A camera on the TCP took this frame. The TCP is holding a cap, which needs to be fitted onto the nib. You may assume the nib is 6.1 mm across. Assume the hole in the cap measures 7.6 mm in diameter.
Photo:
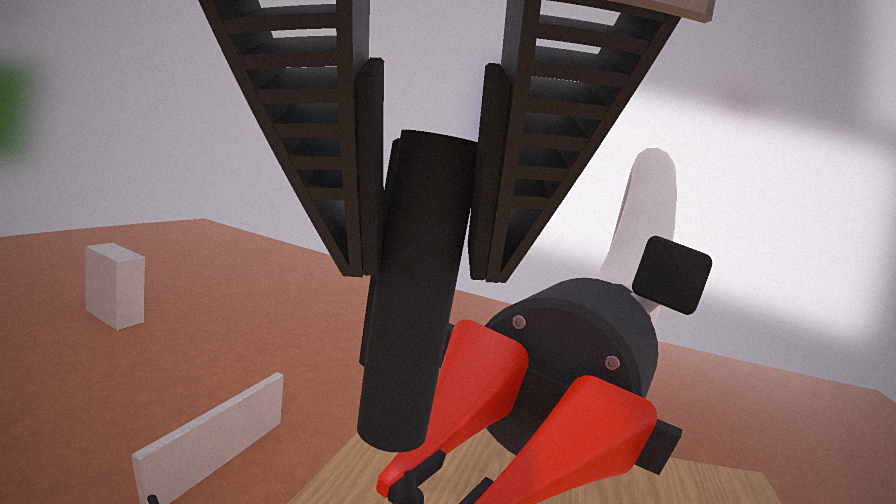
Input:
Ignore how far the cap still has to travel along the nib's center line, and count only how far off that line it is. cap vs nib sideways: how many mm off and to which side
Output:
2.8 mm, left

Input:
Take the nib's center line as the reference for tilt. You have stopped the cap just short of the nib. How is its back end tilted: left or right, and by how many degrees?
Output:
Right, 9°

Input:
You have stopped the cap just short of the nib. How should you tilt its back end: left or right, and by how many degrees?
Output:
Left, 9°

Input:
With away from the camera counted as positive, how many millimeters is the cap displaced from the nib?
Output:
2.6 mm

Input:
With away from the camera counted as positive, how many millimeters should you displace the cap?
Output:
-2.6 mm

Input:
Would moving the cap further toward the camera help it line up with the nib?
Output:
Yes

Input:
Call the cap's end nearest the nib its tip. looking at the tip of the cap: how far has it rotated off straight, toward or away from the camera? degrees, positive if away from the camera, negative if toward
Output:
-18°

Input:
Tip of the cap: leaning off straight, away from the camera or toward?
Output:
Toward

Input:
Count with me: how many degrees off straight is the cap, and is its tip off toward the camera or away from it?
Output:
18 degrees, toward the camera.
